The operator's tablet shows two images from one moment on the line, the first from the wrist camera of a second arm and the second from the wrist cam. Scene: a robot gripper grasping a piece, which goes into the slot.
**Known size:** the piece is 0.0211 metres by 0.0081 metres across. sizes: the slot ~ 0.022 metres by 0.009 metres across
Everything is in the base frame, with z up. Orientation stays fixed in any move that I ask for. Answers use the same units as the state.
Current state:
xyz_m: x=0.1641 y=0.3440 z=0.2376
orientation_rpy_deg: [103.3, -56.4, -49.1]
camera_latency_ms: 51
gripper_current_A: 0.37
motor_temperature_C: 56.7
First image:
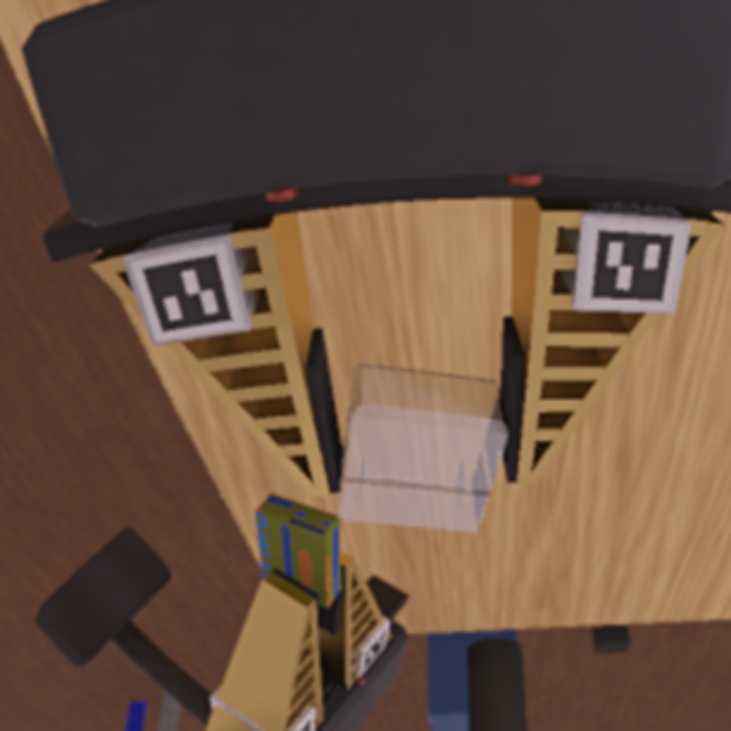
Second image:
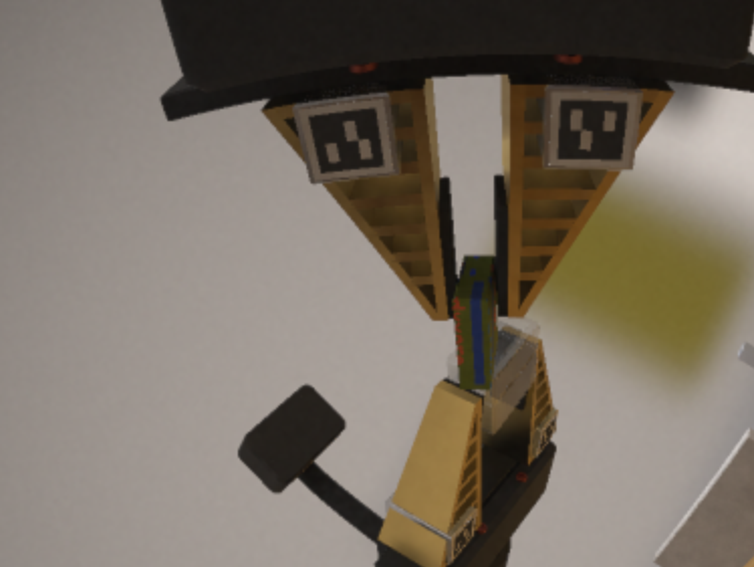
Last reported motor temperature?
56.7 C
